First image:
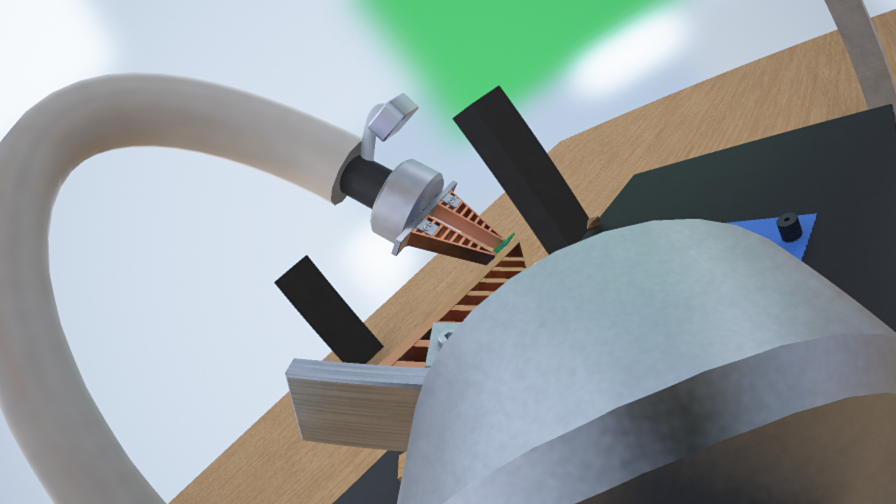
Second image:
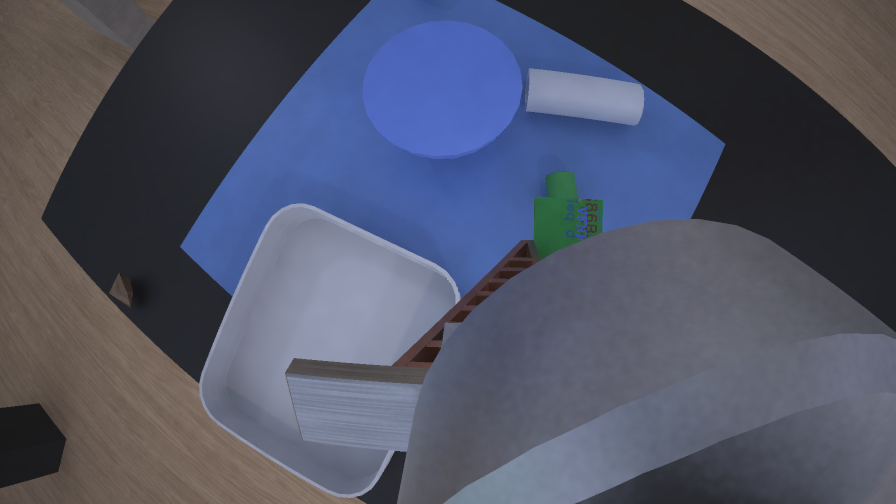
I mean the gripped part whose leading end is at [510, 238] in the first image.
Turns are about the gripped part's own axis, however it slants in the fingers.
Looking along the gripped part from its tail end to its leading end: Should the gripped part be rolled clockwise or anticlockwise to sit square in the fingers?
Clockwise
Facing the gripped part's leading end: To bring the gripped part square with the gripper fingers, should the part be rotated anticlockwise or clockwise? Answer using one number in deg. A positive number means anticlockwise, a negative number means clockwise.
4
